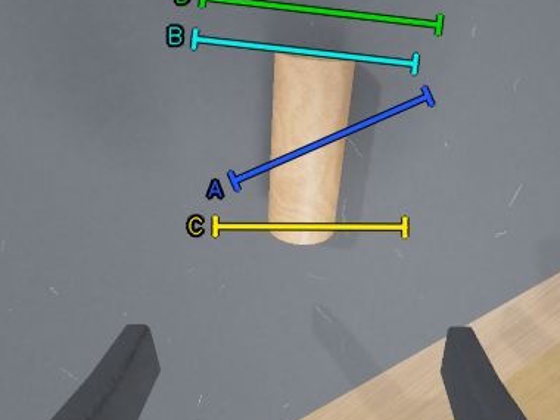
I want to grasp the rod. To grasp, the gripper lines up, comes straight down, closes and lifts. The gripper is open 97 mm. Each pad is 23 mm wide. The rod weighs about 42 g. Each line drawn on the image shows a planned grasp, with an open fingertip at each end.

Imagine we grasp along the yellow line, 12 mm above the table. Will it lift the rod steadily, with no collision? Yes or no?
Yes
